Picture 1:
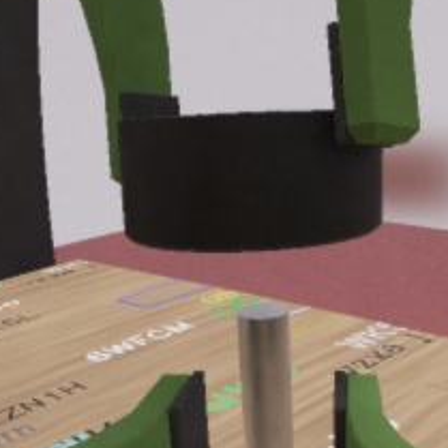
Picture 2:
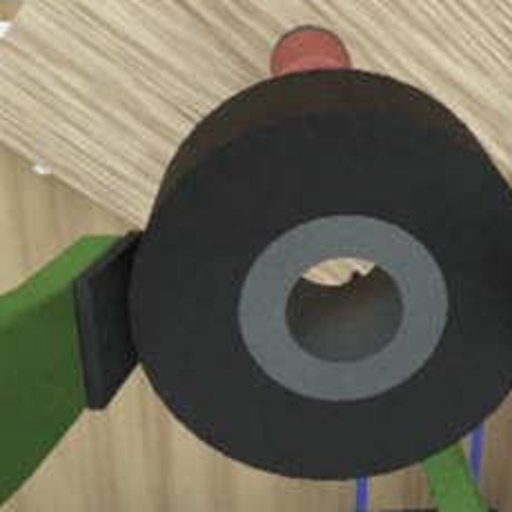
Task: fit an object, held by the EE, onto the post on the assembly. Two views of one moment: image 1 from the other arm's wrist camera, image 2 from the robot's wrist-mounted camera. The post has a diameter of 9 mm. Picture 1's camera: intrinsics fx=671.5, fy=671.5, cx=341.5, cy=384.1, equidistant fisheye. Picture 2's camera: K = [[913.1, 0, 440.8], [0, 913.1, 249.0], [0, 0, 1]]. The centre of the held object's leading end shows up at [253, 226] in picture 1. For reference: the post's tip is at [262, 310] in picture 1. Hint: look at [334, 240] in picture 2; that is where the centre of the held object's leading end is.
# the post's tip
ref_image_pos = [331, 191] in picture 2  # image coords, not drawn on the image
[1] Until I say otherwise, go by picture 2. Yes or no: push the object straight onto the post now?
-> Yes. It's lined up and straight, so guide it straight on.
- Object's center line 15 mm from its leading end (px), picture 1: [250, 134]
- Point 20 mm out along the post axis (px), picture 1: [258, 193]
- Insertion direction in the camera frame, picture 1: [0.00, 0.92, 0.40]
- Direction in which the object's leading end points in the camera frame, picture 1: [0.00, 0.92, 0.40]
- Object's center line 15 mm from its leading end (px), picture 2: [342, 295]
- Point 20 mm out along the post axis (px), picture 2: [341, 251]
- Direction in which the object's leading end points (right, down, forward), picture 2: [-0.16, -0.40, 0.90]
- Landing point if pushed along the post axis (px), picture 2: [327, 197]
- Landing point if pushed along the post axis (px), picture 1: [256, 311]
